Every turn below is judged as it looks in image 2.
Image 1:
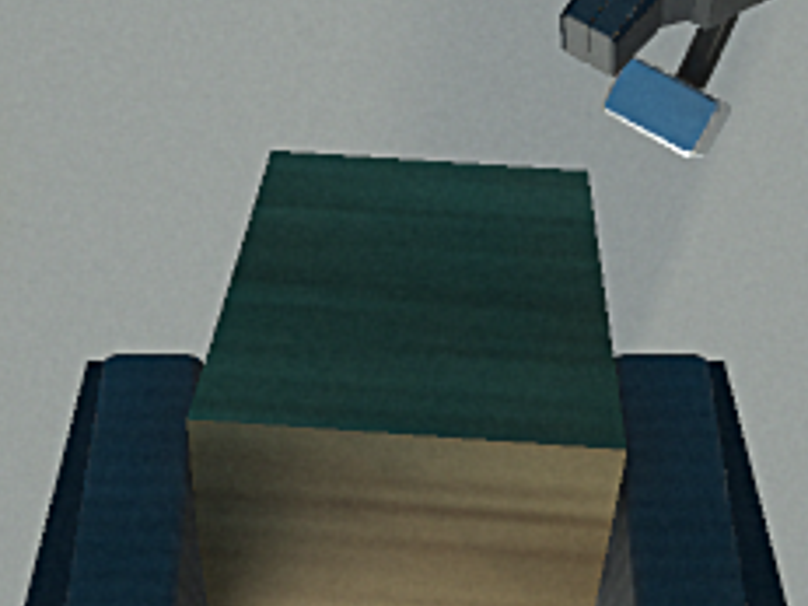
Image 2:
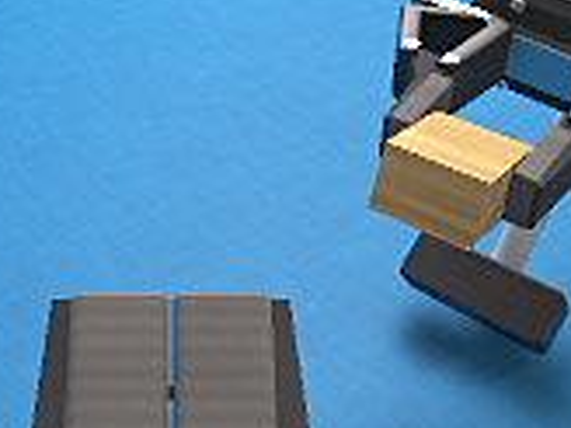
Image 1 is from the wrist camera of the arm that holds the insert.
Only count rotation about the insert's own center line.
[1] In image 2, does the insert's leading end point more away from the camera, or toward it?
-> Toward
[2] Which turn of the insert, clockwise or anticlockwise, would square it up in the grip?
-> Clockwise
